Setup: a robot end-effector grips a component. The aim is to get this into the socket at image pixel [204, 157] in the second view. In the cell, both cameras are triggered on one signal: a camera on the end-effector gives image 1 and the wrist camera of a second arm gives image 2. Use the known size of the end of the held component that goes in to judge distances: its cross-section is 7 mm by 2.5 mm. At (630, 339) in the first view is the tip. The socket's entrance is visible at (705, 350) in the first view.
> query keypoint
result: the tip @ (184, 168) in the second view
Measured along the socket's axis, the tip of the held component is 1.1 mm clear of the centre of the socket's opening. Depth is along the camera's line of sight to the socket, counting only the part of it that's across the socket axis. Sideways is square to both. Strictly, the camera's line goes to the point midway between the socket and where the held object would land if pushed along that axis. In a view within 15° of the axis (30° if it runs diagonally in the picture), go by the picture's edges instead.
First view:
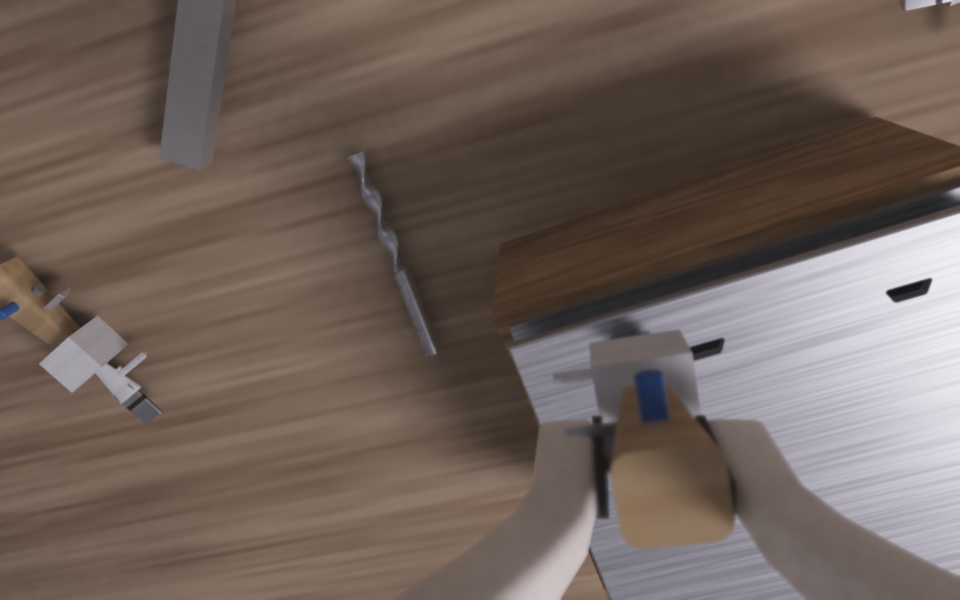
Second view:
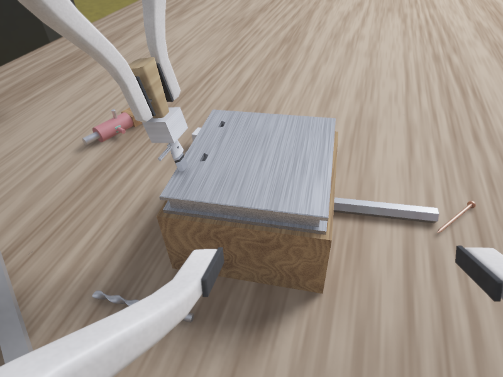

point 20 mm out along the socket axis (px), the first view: (734, 410)
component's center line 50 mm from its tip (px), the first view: (664, 469)
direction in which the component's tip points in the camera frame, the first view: [0.14, -0.23, 0.96]
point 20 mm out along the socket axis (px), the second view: (199, 125)
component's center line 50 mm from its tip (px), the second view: (144, 76)
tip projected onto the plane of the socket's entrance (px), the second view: (184, 169)
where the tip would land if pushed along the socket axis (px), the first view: (629, 337)

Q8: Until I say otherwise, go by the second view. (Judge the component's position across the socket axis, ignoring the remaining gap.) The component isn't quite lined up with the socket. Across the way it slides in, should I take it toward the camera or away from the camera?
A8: away

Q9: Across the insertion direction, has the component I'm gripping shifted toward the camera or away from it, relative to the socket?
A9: It has shifted toward the camera.

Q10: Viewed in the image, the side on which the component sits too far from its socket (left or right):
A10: Left

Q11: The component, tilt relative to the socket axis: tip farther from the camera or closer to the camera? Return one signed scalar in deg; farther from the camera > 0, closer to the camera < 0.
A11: -4.7

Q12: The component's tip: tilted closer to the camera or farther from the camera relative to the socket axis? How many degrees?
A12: closer, 4.7°

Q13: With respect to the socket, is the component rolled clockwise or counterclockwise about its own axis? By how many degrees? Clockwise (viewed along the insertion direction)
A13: clockwise, 8.4°

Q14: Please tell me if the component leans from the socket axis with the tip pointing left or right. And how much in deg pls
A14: right, 10.0°

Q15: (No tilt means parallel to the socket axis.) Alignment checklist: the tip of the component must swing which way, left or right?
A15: left

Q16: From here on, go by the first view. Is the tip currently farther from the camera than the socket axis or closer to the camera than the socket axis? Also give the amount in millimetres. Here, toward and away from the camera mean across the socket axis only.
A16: closer, 8 mm

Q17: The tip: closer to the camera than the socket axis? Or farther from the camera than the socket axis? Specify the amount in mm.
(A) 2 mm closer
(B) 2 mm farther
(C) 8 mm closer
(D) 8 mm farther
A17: C
